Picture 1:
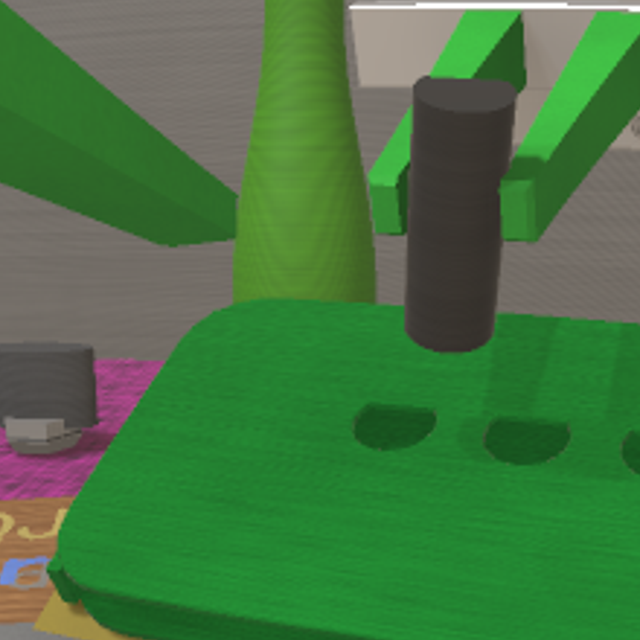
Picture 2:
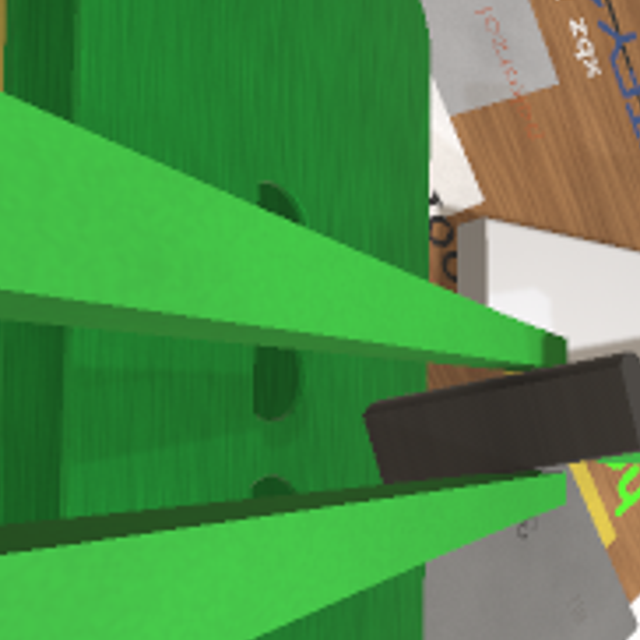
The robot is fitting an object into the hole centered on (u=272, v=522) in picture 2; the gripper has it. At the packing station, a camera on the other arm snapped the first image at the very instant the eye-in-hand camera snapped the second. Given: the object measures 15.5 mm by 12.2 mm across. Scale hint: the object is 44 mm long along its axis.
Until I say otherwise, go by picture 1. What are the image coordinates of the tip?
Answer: (449, 325)
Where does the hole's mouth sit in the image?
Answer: (394, 420)
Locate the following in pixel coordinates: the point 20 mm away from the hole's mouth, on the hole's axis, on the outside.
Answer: (377, 334)
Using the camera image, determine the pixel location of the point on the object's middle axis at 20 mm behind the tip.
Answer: (455, 225)
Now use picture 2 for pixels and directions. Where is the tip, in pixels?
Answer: (389, 445)
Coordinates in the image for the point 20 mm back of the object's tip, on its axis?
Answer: (498, 426)
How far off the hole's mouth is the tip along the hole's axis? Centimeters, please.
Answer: 2.24 cm
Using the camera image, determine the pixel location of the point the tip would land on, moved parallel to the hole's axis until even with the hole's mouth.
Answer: (270, 445)
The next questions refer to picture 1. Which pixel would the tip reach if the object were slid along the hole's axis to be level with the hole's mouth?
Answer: (463, 423)
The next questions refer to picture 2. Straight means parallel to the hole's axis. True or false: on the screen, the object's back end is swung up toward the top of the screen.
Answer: True
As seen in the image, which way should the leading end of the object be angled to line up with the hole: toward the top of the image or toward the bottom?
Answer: top
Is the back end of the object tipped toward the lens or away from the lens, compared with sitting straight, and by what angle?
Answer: Toward the lens, 4°
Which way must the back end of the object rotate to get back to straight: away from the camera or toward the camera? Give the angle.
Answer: Away from the camera, 4°
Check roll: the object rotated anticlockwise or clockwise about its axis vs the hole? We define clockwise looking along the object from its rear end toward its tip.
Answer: Anticlockwise
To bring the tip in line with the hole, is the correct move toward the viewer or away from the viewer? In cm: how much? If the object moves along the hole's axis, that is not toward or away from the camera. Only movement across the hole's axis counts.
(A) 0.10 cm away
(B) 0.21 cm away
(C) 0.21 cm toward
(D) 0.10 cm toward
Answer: B
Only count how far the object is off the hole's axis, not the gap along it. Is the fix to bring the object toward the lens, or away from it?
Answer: Away from the lens, 2.1 mm.
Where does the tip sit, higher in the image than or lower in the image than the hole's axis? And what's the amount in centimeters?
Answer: 1.30 cm higher
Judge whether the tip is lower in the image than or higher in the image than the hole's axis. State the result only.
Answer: Higher
